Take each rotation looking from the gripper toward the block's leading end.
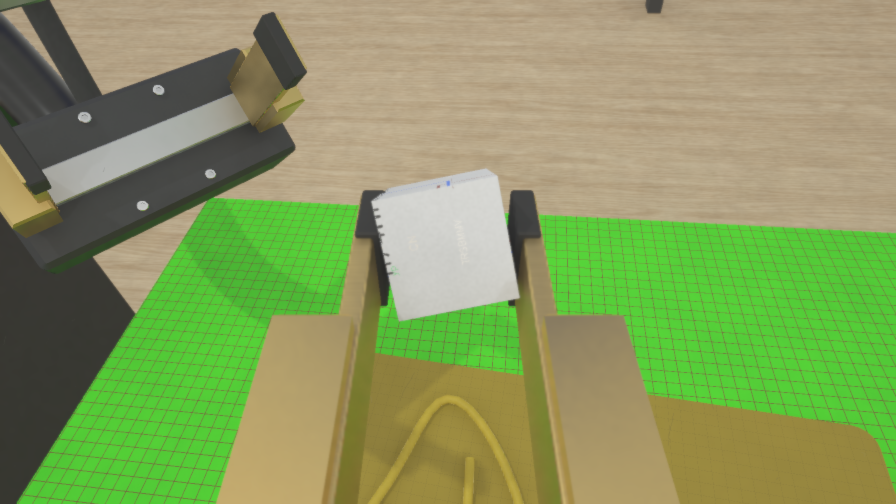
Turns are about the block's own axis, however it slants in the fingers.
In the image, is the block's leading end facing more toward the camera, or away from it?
Away

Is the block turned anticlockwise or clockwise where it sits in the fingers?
Anticlockwise
